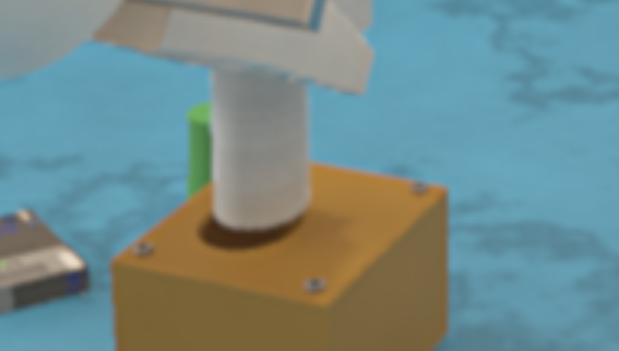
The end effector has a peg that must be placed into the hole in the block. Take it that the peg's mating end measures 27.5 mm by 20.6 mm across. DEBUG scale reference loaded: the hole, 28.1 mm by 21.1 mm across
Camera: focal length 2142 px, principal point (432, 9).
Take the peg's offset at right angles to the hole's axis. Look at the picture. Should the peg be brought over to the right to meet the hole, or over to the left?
left
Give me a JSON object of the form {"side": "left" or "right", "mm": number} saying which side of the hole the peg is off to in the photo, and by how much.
{"side": "right", "mm": 3}
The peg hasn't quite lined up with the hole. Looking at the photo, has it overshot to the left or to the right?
It has overshot to the right.
